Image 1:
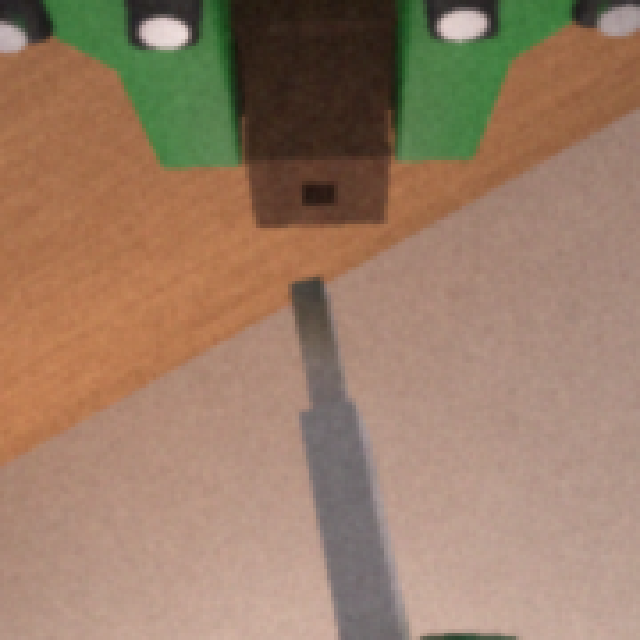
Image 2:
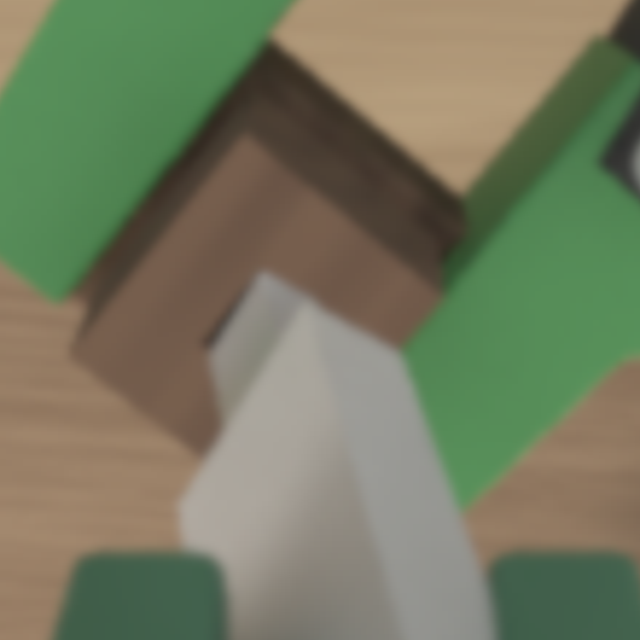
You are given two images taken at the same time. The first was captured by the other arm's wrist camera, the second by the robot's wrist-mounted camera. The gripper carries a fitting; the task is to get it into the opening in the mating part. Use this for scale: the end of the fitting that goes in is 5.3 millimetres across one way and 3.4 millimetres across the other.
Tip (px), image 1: [309, 287]
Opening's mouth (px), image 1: [319, 194]
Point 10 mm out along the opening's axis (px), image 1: [322, 281]
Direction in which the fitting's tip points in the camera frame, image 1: [-0.19, -0.89, 0.41]
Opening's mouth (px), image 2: [255, 327]
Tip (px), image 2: [262, 326]
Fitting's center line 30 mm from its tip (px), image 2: [324, 581]
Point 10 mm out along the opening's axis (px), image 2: [247, 376]
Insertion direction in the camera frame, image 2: [0.00, -0.42, 0.91]
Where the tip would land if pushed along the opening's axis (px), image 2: [270, 271]
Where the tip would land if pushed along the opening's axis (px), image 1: [306, 182]
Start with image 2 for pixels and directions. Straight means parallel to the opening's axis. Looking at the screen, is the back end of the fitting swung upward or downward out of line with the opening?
downward
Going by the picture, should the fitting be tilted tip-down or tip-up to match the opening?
tip-down
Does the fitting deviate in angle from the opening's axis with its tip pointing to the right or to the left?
Left
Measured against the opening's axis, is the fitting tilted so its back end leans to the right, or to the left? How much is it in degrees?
Right, 6.8 deg
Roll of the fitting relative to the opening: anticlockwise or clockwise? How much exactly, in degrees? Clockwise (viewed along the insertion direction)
Anticlockwise, 7.9 deg
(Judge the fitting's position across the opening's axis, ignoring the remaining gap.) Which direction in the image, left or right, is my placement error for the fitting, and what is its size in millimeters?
Right, 1 mm
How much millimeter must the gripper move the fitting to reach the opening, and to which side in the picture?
1 mm to the left
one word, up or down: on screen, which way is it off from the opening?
up
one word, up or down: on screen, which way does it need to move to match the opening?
down
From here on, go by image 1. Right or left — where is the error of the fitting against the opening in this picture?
Left
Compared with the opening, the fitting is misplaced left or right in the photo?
Left
